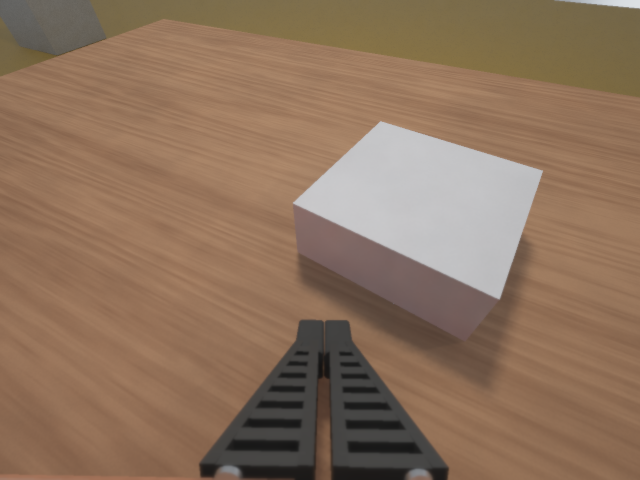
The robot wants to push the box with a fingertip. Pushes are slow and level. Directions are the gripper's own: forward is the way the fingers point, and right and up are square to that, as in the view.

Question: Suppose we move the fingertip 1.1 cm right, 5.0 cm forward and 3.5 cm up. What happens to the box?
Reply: It slides, and turns clockwise by about 20° (seen from above).

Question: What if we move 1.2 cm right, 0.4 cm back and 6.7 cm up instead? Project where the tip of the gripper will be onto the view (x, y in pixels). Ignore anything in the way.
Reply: (359, 170)

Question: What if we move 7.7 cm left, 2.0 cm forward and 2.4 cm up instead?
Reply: (160, 262)
